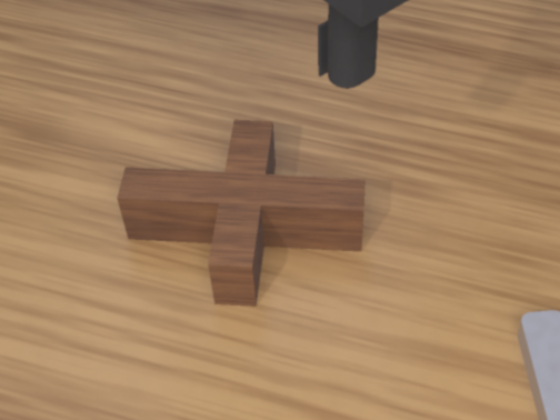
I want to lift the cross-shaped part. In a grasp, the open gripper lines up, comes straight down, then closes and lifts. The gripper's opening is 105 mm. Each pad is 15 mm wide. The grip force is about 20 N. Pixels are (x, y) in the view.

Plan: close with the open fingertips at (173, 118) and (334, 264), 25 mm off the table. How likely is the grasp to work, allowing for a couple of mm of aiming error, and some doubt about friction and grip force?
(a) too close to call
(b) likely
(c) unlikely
a
